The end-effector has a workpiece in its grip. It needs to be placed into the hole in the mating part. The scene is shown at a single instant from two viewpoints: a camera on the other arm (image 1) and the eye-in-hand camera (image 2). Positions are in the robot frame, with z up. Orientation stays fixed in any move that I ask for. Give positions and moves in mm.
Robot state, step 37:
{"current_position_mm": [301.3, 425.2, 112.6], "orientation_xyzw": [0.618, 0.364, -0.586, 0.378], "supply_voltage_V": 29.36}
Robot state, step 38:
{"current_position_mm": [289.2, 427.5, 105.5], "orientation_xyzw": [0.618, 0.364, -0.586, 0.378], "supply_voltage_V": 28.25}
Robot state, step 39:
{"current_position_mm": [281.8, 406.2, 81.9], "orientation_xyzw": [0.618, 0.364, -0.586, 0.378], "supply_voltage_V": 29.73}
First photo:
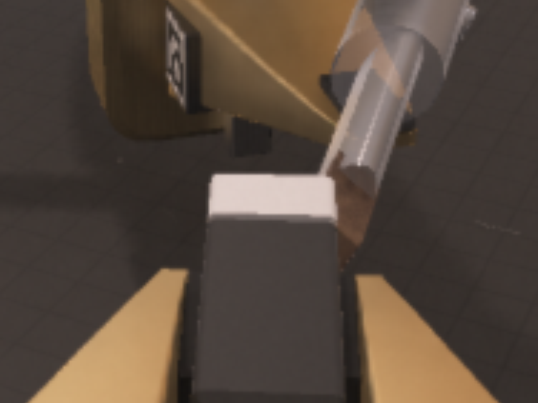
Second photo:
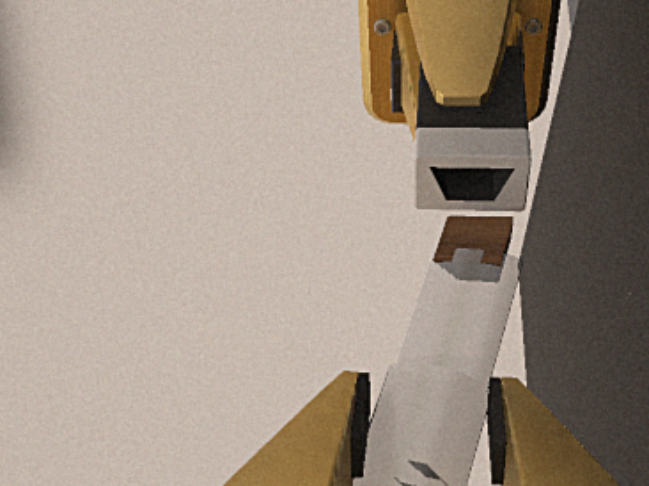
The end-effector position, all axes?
[281.8, 406.2, 81.9]

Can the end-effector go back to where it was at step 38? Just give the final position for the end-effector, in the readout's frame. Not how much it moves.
[289.2, 427.5, 105.5]
